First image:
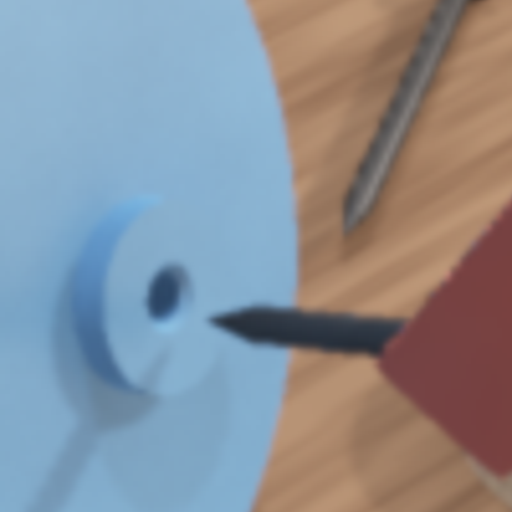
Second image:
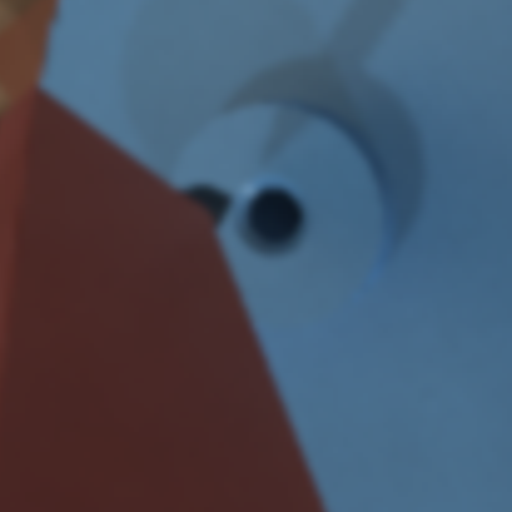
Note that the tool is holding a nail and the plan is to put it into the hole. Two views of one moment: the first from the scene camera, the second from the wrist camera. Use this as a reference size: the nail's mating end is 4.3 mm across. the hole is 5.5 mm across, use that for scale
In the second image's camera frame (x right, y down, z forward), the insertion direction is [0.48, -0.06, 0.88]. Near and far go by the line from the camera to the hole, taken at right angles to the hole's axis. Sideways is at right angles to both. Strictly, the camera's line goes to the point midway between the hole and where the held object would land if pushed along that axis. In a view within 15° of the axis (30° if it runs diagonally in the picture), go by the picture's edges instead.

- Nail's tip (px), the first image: (209, 319)
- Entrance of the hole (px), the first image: (170, 297)
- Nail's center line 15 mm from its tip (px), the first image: (322, 331)
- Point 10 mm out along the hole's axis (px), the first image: (243, 304)
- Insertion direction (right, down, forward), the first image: [-0.67, -0.10, 0.73]
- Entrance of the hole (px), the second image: (270, 216)
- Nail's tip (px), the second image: (229, 198)
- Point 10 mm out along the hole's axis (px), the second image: (233, 231)
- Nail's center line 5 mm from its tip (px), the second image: (210, 205)
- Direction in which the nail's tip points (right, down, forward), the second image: [0.48, -0.06, 0.88]
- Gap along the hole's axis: 3.3 mm
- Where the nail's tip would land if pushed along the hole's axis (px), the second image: (241, 194)
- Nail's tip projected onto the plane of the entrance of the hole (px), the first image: (185, 317)
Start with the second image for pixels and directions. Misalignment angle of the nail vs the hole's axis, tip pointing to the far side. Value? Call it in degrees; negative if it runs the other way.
0
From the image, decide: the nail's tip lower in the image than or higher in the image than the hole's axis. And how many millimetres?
2.8 mm higher
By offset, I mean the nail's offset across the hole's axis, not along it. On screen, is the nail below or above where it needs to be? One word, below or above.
above
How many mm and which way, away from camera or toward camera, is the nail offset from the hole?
1.9 mm away from the camera.
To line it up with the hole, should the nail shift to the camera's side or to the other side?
the camera's side
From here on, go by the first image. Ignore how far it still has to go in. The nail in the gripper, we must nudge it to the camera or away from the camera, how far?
To the camera, 2.8 mm.
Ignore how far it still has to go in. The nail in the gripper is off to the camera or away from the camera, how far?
Away from the camera, 2.8 mm.
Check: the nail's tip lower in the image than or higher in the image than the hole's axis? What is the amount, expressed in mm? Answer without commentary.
1.9 mm lower
